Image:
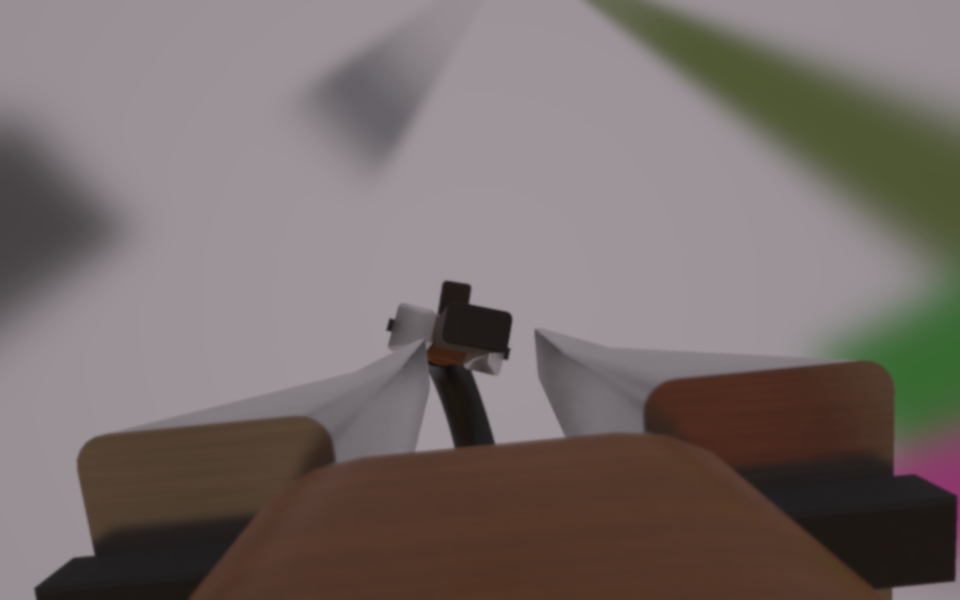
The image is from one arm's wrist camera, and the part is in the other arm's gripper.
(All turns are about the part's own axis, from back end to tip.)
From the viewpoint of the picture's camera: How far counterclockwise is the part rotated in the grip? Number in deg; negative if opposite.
3
